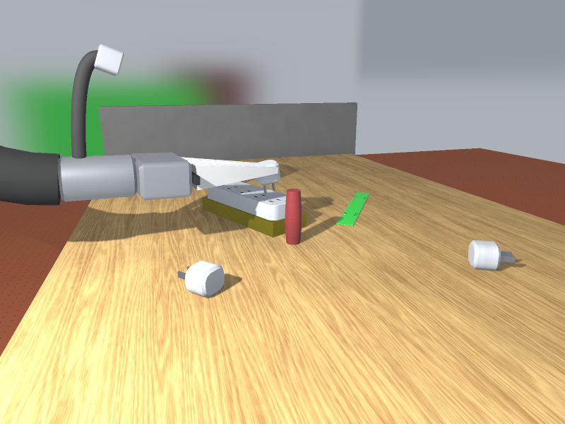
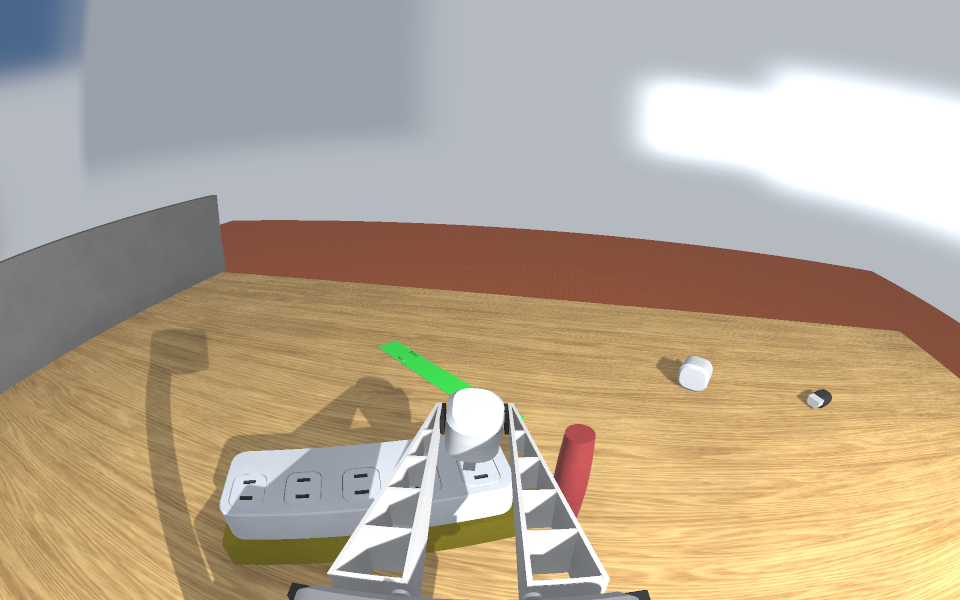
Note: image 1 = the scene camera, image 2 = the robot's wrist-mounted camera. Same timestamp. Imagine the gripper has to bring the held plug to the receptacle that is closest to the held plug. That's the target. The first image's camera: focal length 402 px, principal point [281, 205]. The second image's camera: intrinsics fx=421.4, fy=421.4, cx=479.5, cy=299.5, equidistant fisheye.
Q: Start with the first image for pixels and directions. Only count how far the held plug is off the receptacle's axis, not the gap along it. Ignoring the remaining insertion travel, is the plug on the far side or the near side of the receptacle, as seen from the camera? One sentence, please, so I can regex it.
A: It is on the far side.

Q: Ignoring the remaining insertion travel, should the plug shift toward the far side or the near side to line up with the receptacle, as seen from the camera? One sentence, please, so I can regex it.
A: It should shift toward the near side.

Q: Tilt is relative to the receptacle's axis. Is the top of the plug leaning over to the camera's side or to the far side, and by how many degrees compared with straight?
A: To the camera's side, 8 degrees.

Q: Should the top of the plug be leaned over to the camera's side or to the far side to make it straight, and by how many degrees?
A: To the far side, 8 degrees.

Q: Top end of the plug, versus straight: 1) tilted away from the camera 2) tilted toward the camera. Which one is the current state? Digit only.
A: 2

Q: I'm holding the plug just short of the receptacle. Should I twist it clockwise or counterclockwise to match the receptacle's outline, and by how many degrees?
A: Counterclockwise, 16 degrees.

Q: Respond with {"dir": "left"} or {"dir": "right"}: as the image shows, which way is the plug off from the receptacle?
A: {"dir": "left"}

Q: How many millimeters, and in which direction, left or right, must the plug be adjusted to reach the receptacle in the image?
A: 6.5 mm, right

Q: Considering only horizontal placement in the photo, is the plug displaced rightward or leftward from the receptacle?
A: It's displaced leftward.

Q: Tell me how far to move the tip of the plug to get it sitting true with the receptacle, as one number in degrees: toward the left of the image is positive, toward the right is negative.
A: 6°

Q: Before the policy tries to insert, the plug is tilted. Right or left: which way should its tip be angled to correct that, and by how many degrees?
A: Left, 6 degrees

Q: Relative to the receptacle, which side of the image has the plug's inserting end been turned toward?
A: Right
